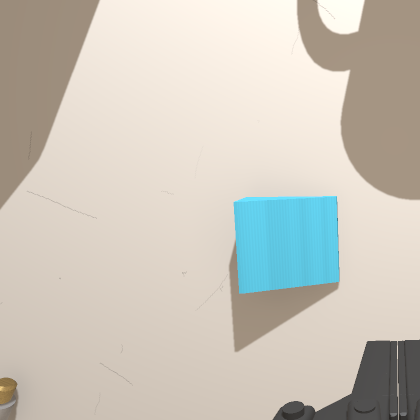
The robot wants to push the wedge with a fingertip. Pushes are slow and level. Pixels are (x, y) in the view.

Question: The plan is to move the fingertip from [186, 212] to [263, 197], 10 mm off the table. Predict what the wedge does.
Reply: It slides, and turns clockwise by about 35° (seen from above).

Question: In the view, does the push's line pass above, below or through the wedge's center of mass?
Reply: Above it

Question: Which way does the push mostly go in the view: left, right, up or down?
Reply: right
